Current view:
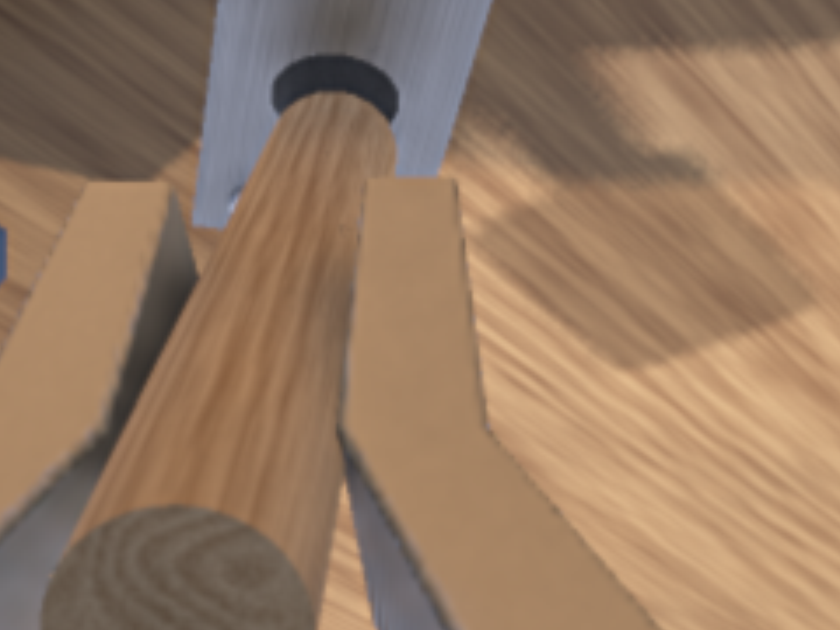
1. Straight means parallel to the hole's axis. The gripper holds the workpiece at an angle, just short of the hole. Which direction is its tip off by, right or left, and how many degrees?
Right, 3.8 degrees

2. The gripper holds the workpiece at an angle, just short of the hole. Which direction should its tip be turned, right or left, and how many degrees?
Left, 3.8 degrees

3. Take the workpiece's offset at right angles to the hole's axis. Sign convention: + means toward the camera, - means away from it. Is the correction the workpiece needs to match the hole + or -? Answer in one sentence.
The correction is +.

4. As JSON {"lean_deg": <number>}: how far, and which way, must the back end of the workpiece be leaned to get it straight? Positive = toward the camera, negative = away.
{"lean_deg": -30.4}
